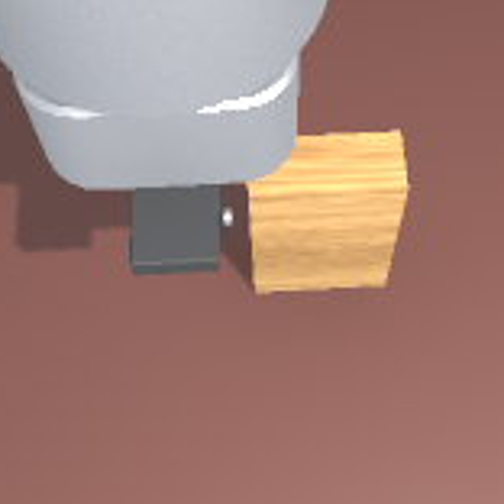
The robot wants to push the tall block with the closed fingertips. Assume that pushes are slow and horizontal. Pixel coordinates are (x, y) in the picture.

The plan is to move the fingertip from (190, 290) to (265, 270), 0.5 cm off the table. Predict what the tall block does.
It slides along with almost no turn.
